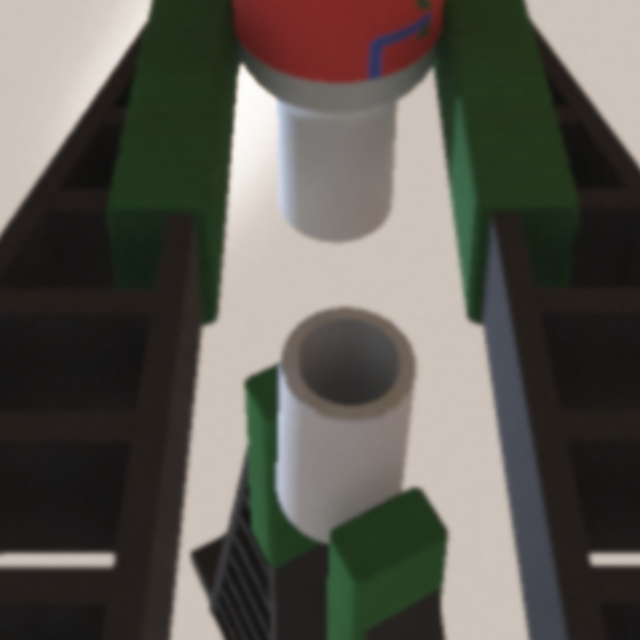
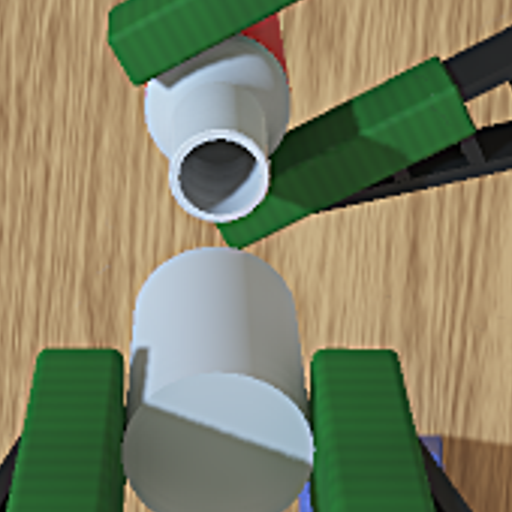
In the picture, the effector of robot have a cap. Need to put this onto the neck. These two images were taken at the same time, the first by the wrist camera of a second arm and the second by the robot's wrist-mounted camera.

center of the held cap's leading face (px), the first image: (348, 360)
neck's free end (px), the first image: (335, 200)
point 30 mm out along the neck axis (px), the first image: (334, 357)
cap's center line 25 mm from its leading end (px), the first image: (340, 469)
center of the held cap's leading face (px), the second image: (215, 318)
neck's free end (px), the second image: (219, 177)
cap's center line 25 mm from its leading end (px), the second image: (217, 435)
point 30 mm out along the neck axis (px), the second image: (222, 283)
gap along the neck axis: 33.5 mm
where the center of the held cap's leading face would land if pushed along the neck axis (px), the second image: (213, 196)
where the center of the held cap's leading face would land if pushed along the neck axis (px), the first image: (352, 187)
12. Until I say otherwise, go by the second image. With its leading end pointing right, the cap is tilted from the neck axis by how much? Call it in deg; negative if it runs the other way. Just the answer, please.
0
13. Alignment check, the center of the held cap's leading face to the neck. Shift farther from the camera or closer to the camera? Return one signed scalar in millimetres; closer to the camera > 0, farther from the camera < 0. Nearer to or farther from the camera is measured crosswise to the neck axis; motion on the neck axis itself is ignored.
2.8
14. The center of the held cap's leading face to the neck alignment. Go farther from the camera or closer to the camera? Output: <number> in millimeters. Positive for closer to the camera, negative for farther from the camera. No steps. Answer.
2.8
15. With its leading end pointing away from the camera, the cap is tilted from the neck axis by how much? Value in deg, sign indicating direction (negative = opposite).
2
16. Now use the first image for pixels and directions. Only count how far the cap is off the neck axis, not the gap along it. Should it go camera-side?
Yes.
